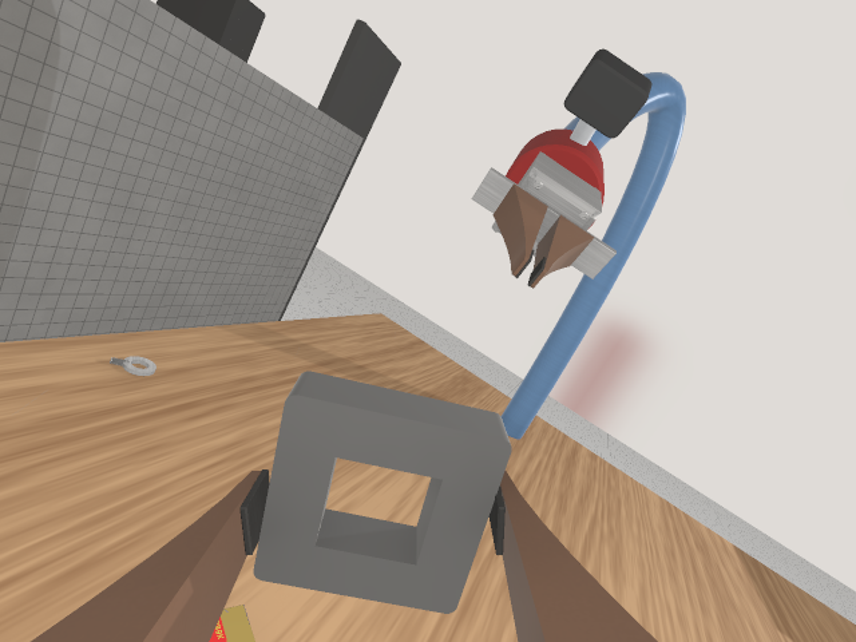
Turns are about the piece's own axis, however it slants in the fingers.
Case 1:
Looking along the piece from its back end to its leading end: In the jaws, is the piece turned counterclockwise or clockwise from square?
clockwise
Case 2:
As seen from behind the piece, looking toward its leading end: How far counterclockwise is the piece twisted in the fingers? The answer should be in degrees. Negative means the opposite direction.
-14
